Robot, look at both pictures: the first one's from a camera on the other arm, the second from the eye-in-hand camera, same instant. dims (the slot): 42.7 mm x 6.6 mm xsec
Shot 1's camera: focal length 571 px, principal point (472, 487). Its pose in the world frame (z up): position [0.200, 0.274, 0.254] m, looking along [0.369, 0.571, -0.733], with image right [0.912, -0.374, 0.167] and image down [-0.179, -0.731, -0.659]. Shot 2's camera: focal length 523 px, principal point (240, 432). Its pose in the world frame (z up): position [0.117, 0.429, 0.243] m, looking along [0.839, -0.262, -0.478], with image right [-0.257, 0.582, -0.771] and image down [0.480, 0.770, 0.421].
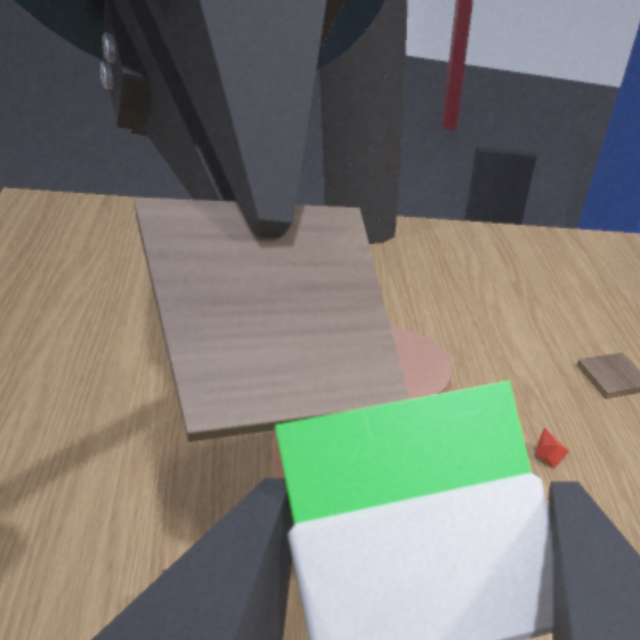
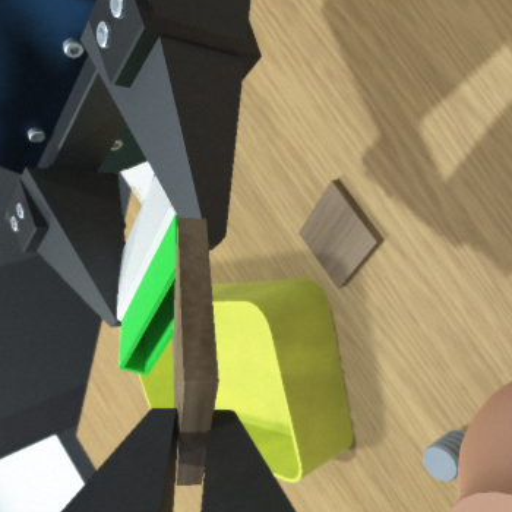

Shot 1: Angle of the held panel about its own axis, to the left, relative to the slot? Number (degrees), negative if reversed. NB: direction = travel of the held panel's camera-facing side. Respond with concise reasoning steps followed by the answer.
Across its leading end, its midline runs from (187, 438) to (405, 408)
Matched to the slot, that would run from (195, 447) to (412, 397)
So it's rolled about 21° to the right
So: -21
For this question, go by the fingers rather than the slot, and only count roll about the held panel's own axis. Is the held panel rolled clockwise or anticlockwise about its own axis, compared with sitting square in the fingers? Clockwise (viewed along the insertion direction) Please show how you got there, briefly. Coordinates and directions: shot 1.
Across its leading end, its midline runs from (187, 438) to (405, 408)
Square in the fingers, that would run from (189, 434) to (400, 412)
So it's rolled about 7° clockwise
So: Clockwise
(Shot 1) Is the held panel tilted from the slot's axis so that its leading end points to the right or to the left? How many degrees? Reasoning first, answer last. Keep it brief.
Leading end at (306, 421)
30 mm back along its center line: (271, 277)
If it were straight, that would be at (276, 276)
The difference has a component of 5.6 px to the left
At about 5.19 px/mm, that's 5.6 / 5.19 = 1.1 mm
Its tail end leans asin(1.1 / 30) = 2° that way, so its leading end points to the right
So: 2 degrees right
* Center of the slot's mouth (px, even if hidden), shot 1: (396, 408)
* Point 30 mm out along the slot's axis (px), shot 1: (364, 265)
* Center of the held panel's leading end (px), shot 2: (187, 290)
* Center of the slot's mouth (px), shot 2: (159, 328)
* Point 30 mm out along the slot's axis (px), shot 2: (158, 422)
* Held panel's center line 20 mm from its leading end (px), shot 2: (190, 352)
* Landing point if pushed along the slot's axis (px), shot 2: (187, 287)
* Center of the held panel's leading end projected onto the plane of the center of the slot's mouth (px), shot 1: (307, 426)
